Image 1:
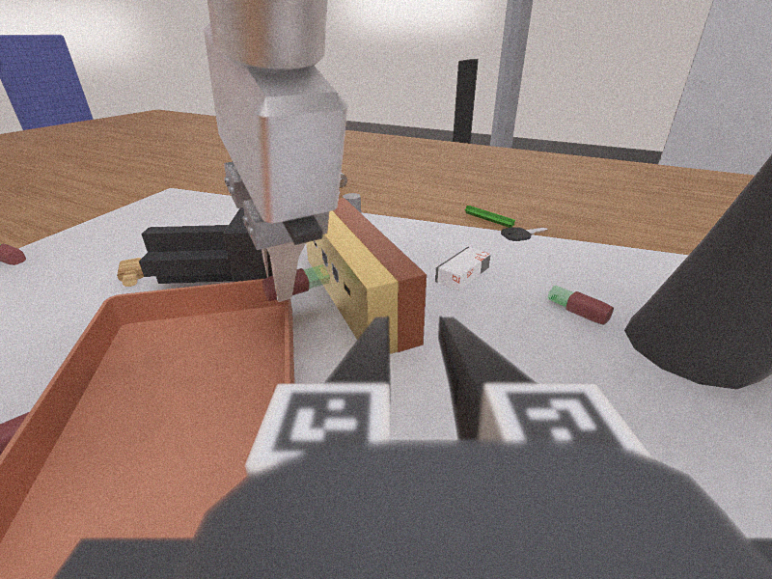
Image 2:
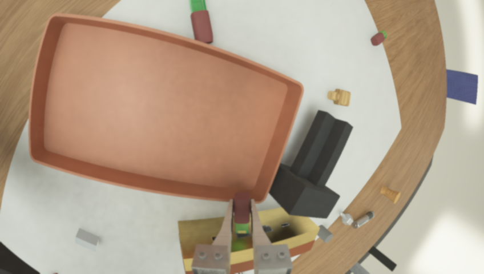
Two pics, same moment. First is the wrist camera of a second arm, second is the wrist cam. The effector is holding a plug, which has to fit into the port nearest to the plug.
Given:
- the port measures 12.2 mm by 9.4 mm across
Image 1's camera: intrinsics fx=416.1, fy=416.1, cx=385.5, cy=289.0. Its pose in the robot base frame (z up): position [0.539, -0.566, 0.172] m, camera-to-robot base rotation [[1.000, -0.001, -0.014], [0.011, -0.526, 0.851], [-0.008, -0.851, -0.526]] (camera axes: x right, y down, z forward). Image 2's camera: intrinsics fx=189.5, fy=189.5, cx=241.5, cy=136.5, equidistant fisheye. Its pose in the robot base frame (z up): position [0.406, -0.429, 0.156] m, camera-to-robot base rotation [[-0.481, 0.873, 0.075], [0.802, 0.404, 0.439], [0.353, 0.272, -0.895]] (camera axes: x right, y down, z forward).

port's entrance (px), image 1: [335, 272]
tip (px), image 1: [326, 273]
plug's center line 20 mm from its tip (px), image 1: [298, 281]
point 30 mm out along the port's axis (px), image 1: [292, 281]
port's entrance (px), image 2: [243, 234]
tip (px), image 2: [242, 230]
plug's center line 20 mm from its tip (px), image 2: [242, 215]
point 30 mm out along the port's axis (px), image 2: [246, 210]
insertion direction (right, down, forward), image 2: [-0.10, 0.96, 0.25]
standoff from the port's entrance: 7.0 mm
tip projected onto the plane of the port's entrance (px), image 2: [241, 235]
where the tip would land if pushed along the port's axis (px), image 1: [336, 271]
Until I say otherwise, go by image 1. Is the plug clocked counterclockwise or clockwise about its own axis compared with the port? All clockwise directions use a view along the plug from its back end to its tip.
clockwise
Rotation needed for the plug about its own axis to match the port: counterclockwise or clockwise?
counterclockwise
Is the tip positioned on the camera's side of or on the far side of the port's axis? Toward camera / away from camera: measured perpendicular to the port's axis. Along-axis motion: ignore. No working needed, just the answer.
camera's side
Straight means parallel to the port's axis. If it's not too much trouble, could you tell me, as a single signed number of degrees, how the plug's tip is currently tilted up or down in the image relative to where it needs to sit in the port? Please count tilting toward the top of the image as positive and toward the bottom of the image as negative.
+3.2°
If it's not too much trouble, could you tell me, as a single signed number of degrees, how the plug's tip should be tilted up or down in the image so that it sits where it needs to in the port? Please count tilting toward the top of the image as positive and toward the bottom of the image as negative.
-3.2°
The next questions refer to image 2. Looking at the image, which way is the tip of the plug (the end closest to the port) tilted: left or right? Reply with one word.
right
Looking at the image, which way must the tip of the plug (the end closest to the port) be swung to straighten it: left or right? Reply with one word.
left
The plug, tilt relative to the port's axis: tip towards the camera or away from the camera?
away
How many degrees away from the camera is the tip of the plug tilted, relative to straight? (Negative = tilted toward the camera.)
2.7°
